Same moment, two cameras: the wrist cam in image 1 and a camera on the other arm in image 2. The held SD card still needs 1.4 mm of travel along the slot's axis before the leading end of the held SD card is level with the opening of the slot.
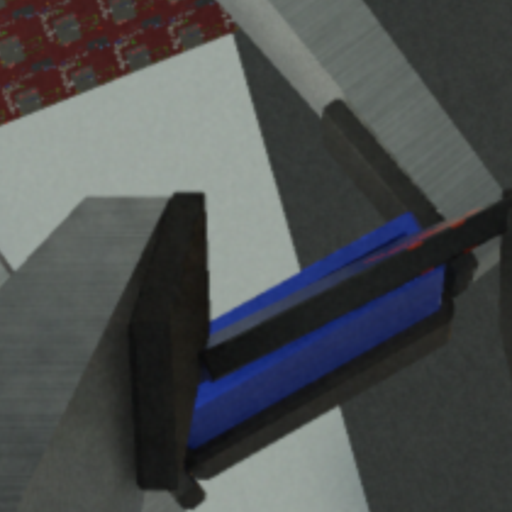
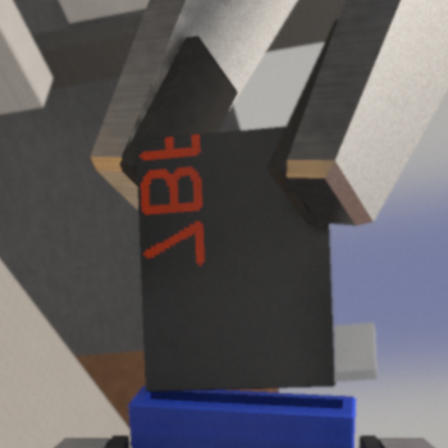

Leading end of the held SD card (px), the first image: (295, 305)
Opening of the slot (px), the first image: (293, 312)
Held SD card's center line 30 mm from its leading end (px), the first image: (362, 287)
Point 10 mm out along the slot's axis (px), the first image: (286, 280)
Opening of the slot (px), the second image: (242, 399)
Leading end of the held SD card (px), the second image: (239, 389)
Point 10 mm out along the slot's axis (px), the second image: (241, 322)
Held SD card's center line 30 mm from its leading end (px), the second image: (230, 149)
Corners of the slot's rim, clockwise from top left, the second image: (149, 389), (343, 399), (342, 409), (142, 398)
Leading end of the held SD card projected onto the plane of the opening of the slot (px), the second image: (239, 399)
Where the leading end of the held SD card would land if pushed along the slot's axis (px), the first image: (296, 309)
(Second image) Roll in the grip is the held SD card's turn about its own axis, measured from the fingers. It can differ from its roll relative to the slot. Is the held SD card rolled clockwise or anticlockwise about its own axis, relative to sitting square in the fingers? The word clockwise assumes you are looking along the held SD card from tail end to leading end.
Anticlockwise
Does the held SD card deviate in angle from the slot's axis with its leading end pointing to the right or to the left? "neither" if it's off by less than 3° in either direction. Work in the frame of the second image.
neither
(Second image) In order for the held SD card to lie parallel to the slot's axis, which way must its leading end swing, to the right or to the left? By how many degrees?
Left, 1°
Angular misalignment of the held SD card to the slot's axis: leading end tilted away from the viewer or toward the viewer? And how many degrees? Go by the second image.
Toward, 18°
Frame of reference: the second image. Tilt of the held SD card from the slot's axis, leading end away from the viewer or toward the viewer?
Toward
